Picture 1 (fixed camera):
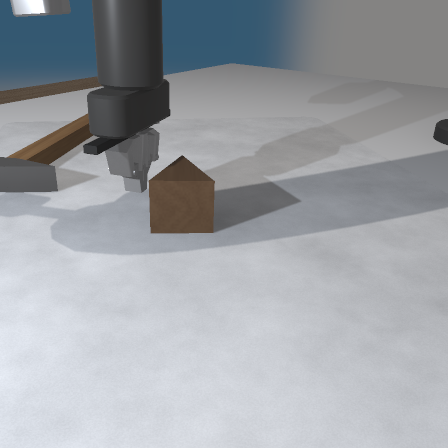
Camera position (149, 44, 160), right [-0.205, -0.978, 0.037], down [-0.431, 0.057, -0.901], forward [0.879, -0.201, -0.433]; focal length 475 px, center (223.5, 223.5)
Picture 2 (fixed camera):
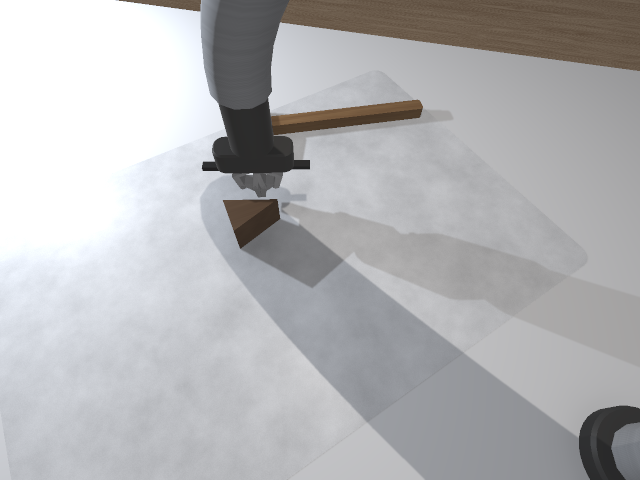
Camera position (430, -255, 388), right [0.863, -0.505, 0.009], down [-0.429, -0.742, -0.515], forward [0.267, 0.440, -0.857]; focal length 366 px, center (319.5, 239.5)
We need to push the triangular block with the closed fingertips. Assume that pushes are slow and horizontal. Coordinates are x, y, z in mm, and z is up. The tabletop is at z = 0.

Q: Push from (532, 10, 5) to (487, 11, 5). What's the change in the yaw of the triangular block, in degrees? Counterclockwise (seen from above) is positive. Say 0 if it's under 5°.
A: 0
